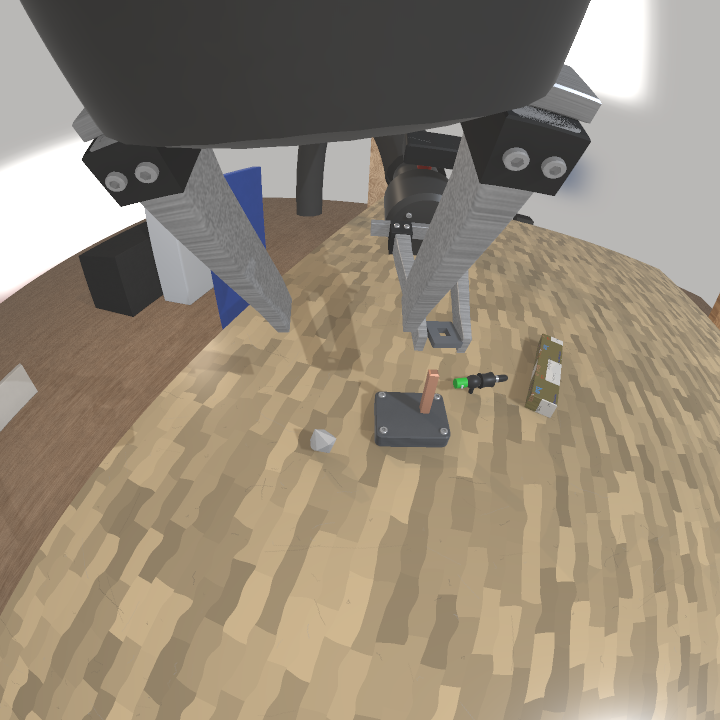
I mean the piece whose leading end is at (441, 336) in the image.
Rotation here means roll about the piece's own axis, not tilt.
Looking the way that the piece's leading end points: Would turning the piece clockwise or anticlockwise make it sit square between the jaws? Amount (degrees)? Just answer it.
12° clockwise
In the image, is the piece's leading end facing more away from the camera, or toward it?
away
